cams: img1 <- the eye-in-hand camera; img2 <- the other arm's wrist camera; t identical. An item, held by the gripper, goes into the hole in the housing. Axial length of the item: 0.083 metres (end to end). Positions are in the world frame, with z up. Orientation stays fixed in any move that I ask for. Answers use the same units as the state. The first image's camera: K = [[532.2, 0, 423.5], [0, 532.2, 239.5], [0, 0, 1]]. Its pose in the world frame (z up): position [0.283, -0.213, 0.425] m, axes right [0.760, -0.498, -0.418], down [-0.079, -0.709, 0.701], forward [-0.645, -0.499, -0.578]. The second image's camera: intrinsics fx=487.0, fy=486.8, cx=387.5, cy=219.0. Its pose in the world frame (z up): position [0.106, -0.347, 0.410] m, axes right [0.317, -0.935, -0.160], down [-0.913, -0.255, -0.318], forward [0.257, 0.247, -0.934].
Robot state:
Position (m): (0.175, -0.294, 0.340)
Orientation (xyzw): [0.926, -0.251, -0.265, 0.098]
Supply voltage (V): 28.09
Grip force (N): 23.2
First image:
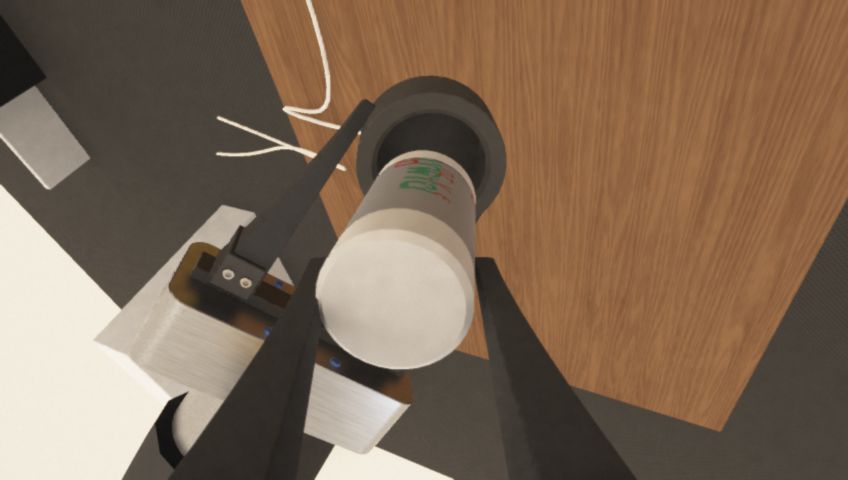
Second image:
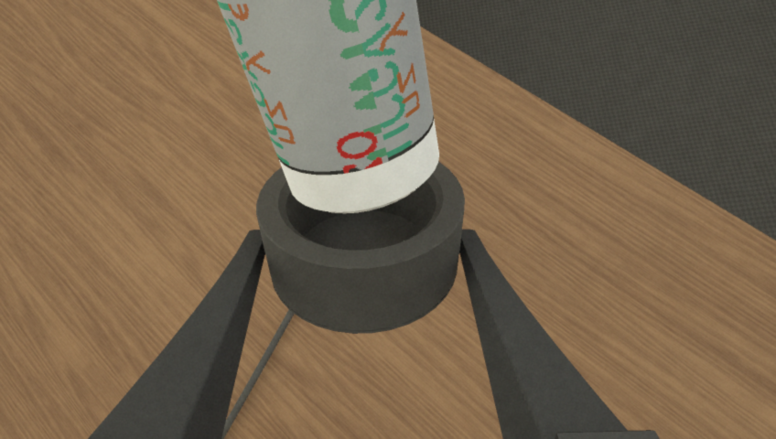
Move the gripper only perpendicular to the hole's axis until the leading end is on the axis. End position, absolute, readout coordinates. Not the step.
(0.181, -0.289, 0.336)
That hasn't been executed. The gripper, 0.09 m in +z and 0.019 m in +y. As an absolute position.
(0.175, -0.275, 0.430)
